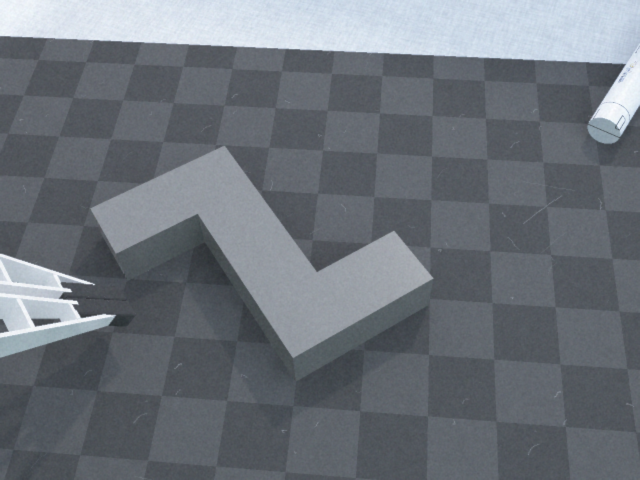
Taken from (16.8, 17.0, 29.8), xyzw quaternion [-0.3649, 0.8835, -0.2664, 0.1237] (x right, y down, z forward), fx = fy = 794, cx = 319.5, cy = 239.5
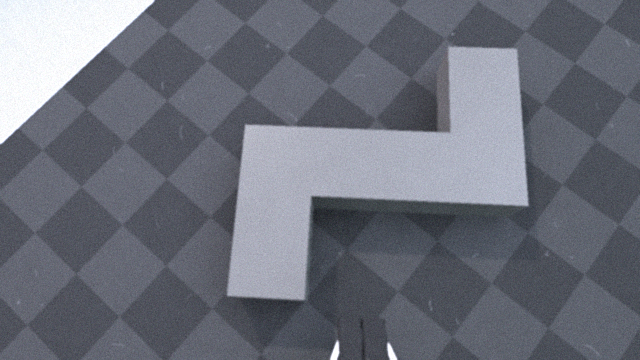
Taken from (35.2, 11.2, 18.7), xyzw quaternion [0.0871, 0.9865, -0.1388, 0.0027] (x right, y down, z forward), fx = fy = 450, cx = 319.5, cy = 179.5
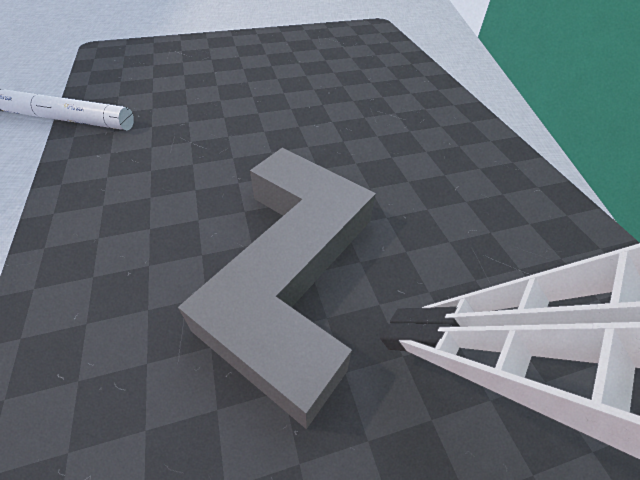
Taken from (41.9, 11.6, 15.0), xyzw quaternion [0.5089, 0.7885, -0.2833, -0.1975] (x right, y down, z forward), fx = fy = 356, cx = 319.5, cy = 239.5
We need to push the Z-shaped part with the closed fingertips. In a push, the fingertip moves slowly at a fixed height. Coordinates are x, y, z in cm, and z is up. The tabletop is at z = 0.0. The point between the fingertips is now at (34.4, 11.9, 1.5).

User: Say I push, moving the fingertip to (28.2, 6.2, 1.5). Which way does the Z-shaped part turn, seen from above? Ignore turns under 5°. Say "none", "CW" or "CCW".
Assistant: CCW

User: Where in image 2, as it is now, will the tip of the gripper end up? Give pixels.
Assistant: (484, 148)

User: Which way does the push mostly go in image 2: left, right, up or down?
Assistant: up

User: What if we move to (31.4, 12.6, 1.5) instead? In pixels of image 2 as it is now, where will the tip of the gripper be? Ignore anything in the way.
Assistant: (446, 329)
